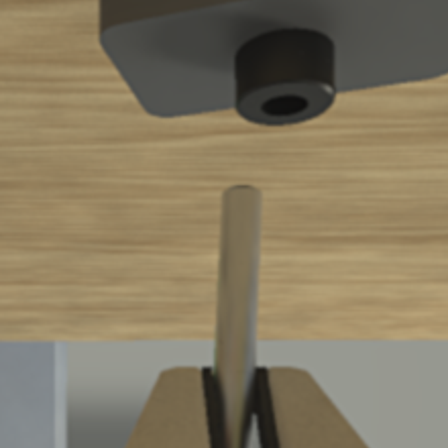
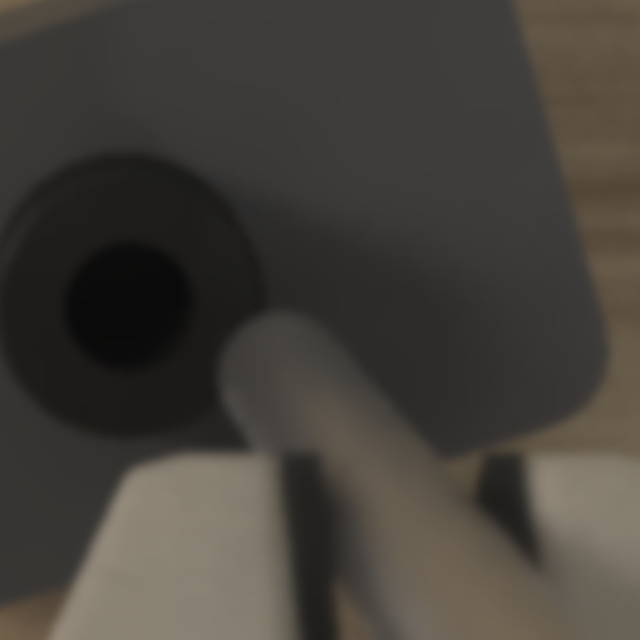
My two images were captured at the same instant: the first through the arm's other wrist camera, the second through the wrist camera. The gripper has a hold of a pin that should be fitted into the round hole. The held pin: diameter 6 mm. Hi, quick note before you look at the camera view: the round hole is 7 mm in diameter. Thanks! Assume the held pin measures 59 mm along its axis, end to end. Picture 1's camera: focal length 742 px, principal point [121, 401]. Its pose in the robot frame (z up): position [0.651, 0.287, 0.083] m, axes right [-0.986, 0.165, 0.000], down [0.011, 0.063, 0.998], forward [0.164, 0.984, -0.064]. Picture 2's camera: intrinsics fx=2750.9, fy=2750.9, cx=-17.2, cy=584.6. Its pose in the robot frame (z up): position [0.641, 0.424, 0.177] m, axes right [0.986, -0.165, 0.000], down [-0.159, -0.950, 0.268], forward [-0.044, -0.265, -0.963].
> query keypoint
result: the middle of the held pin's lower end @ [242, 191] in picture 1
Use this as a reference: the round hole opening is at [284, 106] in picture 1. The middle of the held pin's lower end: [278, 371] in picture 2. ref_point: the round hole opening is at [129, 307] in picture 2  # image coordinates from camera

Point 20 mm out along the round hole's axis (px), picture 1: [286, 237]
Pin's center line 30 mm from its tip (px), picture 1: [233, 394]
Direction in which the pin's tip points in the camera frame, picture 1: [0.06, -0.99, 0.09]
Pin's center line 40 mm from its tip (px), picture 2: [460, 617]
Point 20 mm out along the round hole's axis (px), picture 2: [151, 381]
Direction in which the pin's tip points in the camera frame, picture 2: [-0.06, -0.29, 0.96]
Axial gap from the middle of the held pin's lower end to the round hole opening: 13 mm
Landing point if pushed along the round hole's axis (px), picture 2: [252, 322]
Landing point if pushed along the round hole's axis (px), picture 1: [241, 103]
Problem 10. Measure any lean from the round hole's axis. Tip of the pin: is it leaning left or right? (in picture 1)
Right.
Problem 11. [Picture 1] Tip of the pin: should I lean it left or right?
Left.
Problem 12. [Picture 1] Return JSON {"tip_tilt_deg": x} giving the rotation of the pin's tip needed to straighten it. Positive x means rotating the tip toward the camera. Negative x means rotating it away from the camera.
{"tip_tilt_deg": 2}
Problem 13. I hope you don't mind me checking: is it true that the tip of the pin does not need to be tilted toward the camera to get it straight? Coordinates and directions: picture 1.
No
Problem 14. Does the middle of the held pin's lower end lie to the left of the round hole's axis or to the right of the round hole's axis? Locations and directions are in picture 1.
Left
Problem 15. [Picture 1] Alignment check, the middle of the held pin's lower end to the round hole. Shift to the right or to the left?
Right
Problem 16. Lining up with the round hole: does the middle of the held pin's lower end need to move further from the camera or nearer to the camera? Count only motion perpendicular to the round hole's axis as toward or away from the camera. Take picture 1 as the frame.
Further
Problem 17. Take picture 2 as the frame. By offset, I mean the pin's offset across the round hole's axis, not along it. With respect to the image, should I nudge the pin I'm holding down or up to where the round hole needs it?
up
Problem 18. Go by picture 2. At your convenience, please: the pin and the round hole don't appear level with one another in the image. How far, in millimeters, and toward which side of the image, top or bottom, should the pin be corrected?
Toward the top, 1 mm
